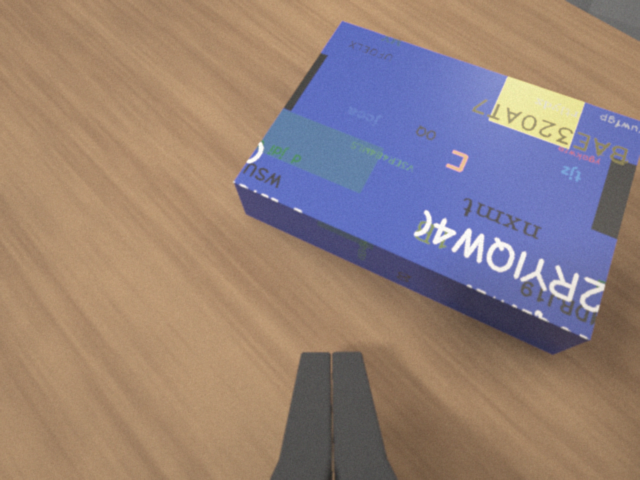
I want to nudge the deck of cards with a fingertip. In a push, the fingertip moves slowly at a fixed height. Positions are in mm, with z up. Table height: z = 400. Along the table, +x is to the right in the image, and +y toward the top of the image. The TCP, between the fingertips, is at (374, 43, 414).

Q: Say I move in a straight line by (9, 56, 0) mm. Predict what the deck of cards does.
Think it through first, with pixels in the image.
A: The push goes from (331, 391) to (363, 179).
In the image, it goes mostly up.
The center of mass is at (437, 171). Projected to the push's height, it's at (440, 162).
The push's line passes left of the center of mass.
Pushing up, left of the center of mass, turns it clockwise.
Answer: It slides, and turns clockwise by about 20° (seen from above).
